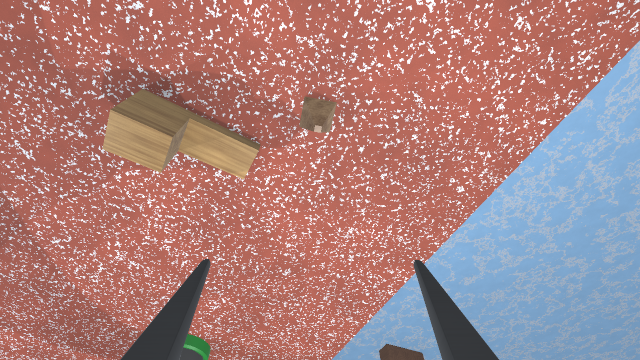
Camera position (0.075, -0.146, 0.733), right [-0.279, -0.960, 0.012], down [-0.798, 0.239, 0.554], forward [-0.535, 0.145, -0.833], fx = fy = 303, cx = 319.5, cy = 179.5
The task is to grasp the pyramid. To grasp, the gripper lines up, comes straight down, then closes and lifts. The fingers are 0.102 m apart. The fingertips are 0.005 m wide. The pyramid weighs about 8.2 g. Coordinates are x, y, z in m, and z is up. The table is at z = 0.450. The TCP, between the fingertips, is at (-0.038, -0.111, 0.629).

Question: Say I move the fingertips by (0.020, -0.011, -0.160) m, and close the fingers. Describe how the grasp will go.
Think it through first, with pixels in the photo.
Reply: Open fingertips: (262, 106) and (375, 107)
Their height above the table: 0.019 m
Way in: clear.
Between the pads: nothing. They close 0.003 m to the side of it.
Answer: The fingers miss it, and close on air.

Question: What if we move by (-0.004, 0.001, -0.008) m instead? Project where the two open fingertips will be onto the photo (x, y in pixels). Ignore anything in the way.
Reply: (215, 254) and (408, 255)

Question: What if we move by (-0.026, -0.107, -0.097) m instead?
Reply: (392, 156) and (525, 157)
